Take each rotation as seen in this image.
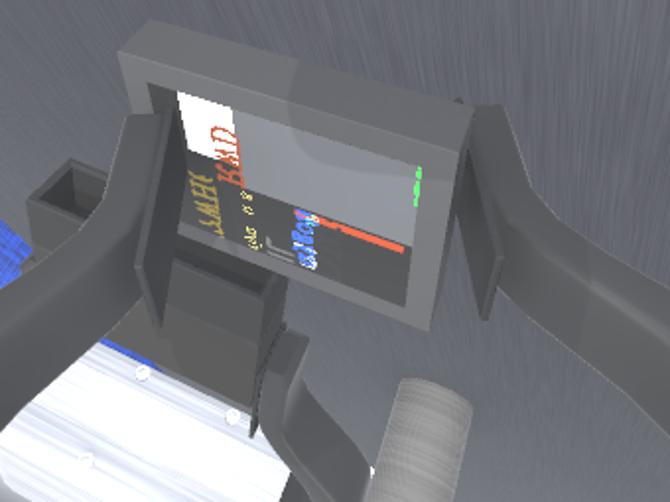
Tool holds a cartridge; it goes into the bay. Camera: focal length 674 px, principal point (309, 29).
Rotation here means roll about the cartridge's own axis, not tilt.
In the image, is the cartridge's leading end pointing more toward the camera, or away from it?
away
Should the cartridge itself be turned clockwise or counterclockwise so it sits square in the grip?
counterclockwise
